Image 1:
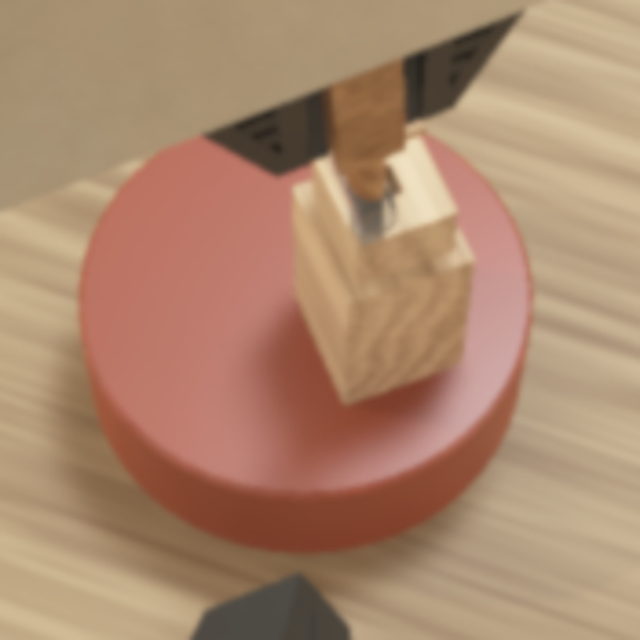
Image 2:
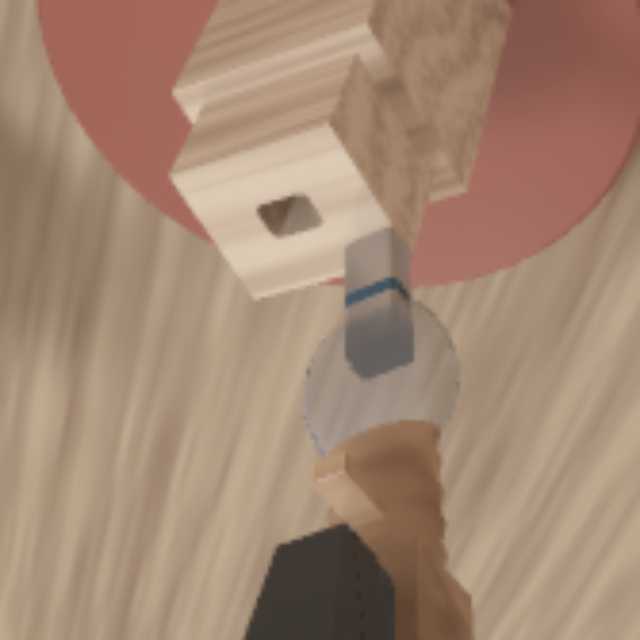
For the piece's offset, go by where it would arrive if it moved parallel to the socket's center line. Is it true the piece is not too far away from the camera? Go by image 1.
Yes
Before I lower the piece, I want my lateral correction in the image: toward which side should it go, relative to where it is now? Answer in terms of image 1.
The right.
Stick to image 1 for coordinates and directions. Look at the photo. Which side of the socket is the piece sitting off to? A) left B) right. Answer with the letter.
A
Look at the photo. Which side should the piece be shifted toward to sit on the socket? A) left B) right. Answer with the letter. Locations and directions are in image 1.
B
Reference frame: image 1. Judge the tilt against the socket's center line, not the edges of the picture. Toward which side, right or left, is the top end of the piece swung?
left
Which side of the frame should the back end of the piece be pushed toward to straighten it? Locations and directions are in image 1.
Right
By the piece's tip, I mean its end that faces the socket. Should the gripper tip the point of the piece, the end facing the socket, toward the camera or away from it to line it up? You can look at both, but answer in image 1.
Toward the camera
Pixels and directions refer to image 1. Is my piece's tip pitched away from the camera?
Yes.
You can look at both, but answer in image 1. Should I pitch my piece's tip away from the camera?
No.
